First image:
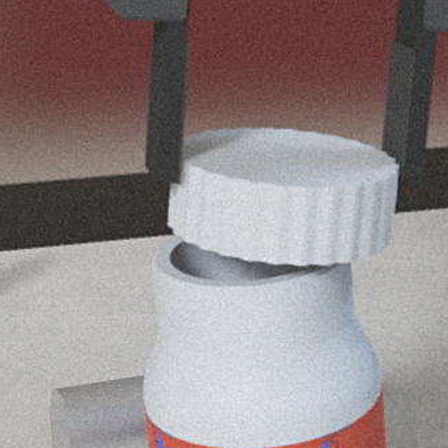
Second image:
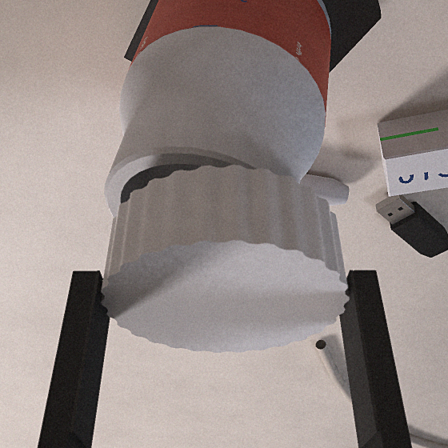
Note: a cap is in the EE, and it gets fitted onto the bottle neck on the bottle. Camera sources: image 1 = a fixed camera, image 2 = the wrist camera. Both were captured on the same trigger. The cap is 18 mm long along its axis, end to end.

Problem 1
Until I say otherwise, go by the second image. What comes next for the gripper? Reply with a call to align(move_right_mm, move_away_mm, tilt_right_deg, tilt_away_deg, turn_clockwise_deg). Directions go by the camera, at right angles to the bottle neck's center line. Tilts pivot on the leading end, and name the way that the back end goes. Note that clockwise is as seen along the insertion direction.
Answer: align(-7.4, 0.2, -9, 1, 0)
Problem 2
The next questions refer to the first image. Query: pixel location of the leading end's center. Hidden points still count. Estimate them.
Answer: [279, 227]
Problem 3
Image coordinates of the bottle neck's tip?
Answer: [250, 249]
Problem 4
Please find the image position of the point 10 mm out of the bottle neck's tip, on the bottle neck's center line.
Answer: [246, 209]
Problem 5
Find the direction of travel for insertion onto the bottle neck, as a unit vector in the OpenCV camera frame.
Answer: [0.08, 0.97, 0.21]
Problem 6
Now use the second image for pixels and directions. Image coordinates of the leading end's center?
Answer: [225, 239]
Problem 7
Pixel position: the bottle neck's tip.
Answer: [198, 217]
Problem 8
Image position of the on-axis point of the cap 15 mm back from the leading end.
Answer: [225, 296]
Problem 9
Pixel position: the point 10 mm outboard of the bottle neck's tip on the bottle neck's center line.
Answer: [189, 252]
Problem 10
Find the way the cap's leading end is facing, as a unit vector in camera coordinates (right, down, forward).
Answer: [-0.01, -0.81, 0.59]
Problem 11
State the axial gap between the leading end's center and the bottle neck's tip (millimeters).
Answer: 4.5 mm
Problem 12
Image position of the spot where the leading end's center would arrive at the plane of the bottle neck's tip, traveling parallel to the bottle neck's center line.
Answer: [228, 224]
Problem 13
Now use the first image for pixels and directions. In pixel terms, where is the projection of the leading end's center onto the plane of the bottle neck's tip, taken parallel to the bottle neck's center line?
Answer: [281, 245]
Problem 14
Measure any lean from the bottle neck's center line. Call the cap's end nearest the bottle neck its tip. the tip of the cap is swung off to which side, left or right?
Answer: left
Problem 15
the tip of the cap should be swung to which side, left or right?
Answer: right
